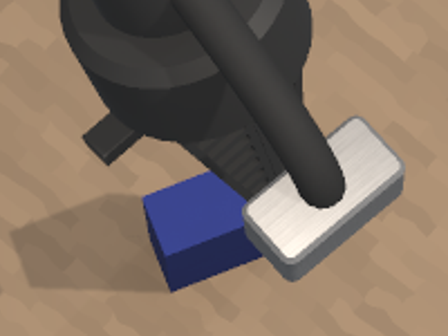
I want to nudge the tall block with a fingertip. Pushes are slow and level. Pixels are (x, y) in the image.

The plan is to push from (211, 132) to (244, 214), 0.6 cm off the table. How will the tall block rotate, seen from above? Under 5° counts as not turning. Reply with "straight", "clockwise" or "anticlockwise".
clockwise
